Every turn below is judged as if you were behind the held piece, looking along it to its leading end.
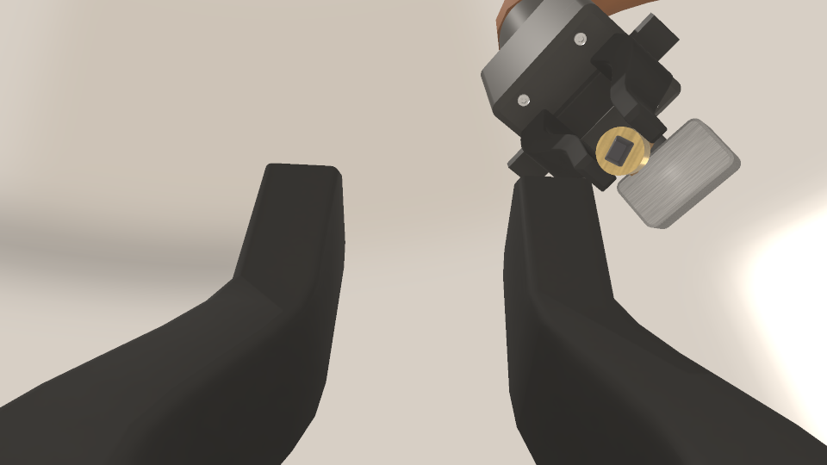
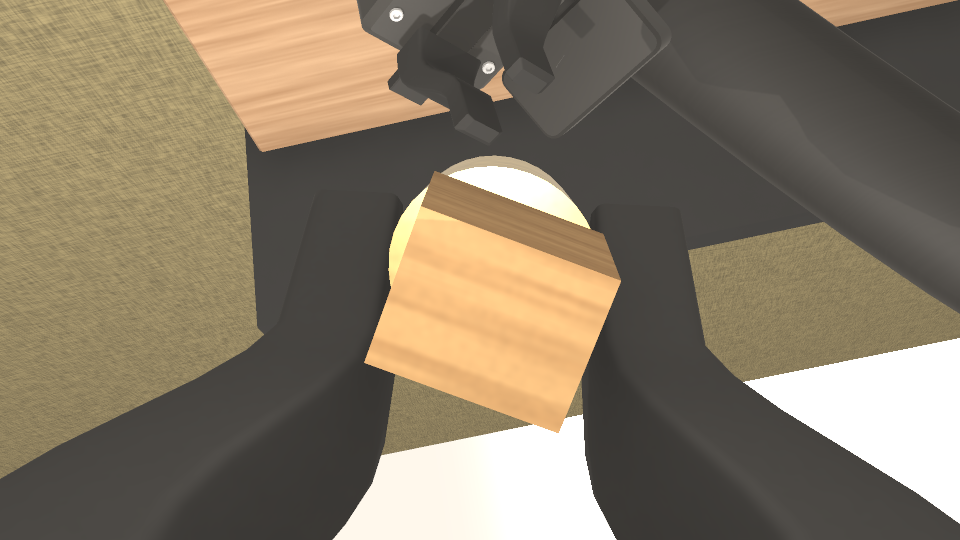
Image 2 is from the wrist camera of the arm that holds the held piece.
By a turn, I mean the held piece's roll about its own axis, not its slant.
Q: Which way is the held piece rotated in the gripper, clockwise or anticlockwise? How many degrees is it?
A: Clockwise, 18°

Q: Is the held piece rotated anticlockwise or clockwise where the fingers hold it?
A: Clockwise

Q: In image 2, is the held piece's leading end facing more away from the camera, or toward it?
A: Away
